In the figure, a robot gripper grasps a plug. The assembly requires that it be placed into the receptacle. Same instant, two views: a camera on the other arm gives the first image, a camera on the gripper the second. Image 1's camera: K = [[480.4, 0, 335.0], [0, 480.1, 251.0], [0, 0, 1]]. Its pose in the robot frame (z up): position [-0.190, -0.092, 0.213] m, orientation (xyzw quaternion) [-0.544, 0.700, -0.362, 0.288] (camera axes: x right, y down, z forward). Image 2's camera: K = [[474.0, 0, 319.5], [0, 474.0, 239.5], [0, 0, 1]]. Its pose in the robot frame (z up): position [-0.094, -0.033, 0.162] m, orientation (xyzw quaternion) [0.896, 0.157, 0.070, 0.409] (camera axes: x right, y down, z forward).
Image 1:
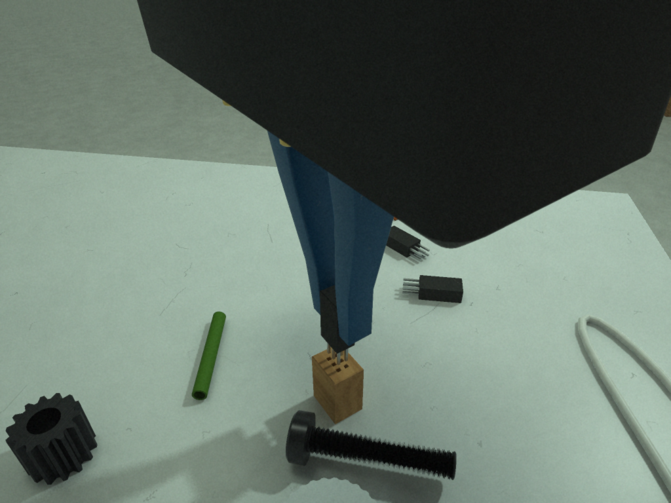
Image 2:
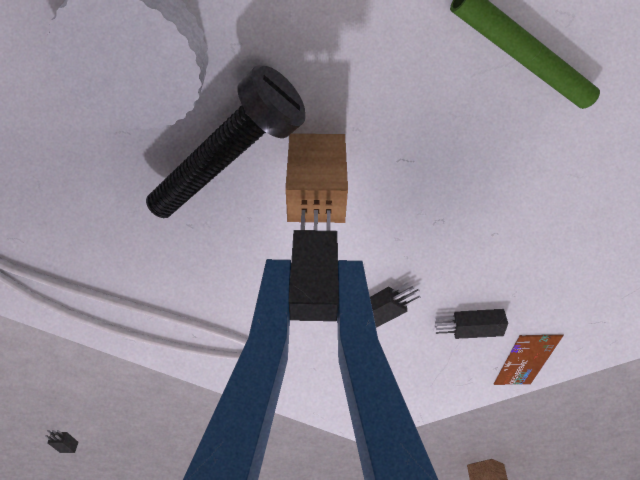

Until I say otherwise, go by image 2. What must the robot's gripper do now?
It's lined up and straight, so guide it straight in.
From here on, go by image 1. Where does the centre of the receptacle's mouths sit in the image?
[337, 362]
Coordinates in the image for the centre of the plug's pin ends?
[337, 356]
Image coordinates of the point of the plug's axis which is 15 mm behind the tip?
[337, 328]
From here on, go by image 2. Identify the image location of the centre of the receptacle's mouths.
[316, 207]
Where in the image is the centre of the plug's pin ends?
[316, 215]
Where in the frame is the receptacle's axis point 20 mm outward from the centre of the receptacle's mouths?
[315, 262]
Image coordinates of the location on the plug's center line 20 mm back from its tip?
[314, 273]
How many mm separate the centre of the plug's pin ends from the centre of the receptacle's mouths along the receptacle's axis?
3.4 mm
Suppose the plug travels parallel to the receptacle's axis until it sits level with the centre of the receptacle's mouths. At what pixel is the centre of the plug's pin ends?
[316, 207]
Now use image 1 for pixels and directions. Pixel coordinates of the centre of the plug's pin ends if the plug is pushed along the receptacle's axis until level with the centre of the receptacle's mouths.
[337, 362]
